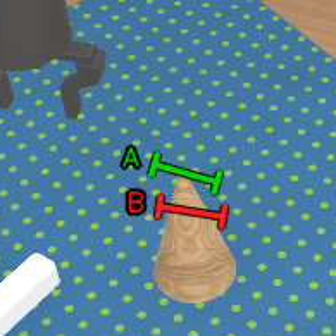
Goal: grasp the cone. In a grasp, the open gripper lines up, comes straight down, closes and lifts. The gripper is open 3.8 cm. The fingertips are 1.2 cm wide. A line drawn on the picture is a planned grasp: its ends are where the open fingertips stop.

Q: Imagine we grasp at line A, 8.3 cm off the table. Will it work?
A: Yes.
